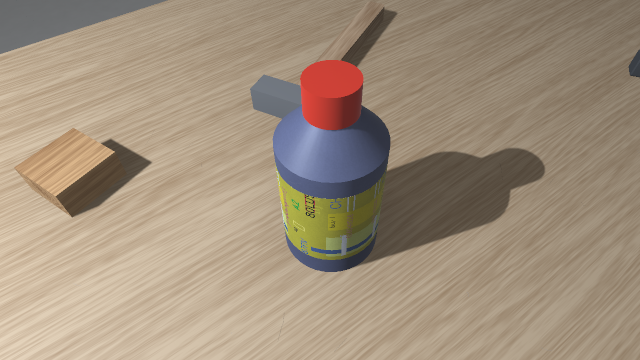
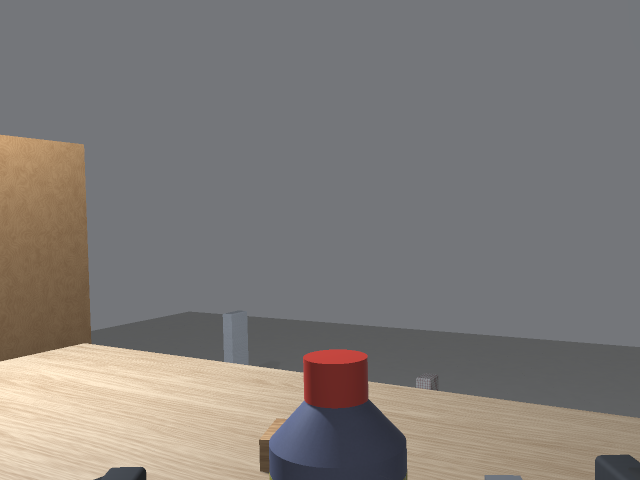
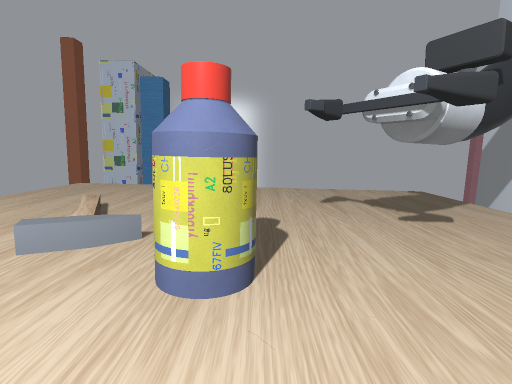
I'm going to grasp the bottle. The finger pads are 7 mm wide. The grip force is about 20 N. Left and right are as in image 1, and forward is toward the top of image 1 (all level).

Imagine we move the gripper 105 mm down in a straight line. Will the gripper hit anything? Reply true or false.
true
